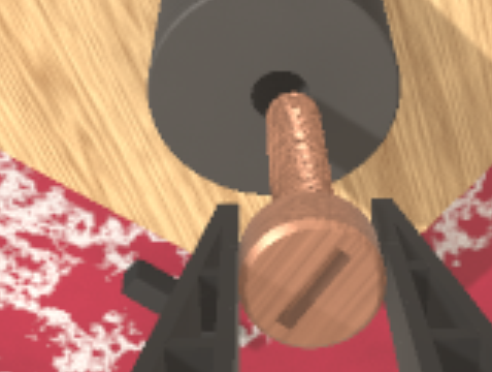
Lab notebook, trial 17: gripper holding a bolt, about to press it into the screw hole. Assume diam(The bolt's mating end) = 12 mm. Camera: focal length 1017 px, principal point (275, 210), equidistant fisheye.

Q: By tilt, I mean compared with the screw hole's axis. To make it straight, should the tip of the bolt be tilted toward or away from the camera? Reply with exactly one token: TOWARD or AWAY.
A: TOWARD
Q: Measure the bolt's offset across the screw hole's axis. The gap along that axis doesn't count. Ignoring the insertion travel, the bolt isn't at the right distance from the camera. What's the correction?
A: Bring it closer to the camera.
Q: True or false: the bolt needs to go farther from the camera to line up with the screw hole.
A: False
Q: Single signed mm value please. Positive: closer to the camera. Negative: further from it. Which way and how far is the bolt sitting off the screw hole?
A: -3.3
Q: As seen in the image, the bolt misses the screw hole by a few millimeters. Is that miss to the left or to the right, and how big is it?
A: To the right, 2.5 mm
